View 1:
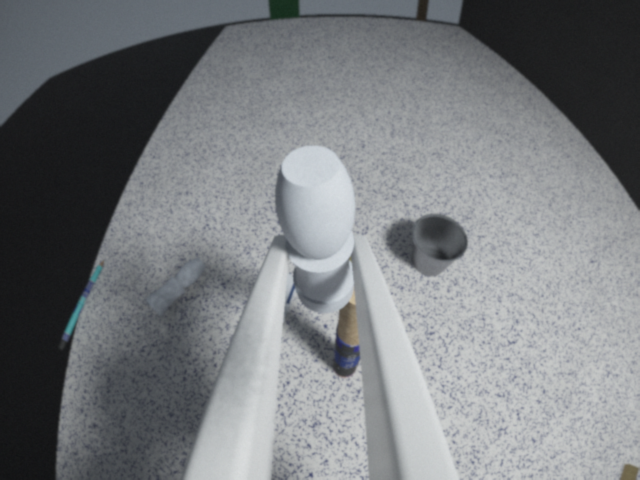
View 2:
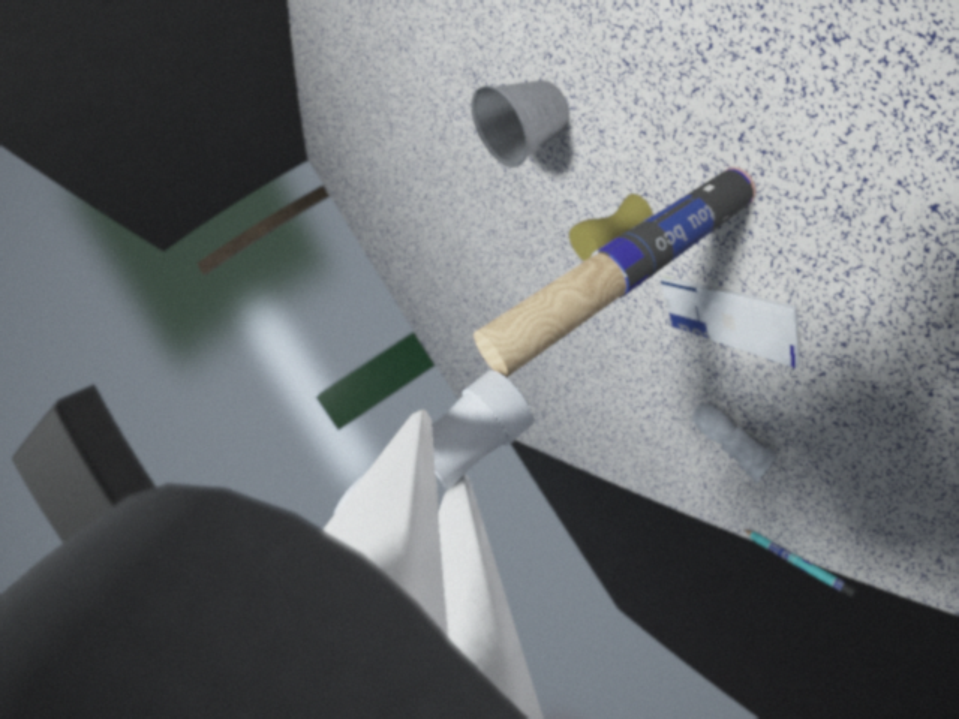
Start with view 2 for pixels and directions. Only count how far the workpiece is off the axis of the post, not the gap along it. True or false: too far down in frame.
True

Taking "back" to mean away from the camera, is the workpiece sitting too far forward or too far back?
too far back

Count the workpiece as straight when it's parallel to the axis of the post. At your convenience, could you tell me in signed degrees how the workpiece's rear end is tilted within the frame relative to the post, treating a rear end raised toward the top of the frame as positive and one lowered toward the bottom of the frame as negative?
-3°

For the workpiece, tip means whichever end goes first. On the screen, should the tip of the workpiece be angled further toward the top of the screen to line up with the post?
No

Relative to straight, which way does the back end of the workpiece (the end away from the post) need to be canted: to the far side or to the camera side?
Far side
